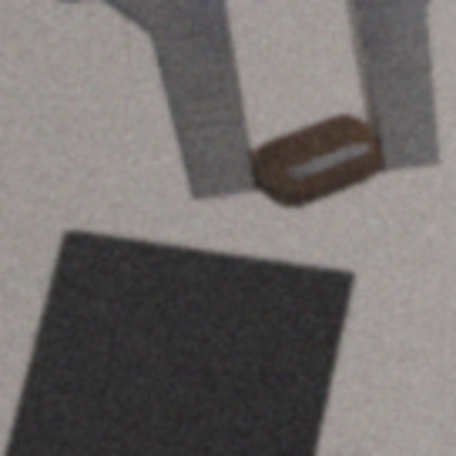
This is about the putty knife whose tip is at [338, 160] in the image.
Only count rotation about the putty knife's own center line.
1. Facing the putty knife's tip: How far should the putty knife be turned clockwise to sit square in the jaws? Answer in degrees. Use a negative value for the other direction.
+15
